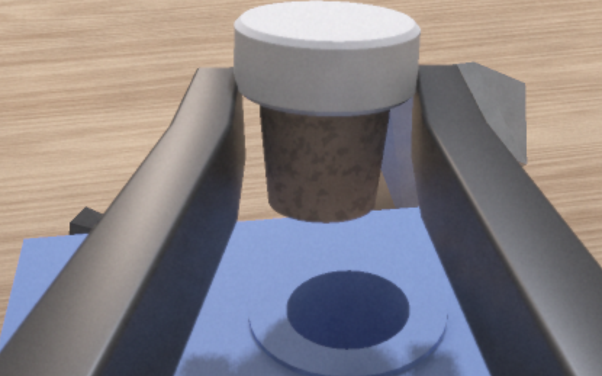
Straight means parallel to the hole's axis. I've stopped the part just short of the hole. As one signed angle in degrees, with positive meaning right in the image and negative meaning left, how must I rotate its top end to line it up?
-2°
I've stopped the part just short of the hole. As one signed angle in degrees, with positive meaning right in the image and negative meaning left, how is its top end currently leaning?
2°
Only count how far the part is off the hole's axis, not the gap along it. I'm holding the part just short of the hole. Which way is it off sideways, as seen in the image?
Left.
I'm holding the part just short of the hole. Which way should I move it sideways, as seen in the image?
Right.
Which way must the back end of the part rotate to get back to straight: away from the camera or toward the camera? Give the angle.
Toward the camera, 10°
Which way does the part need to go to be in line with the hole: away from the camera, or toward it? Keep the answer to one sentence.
It needs to go toward the camera.
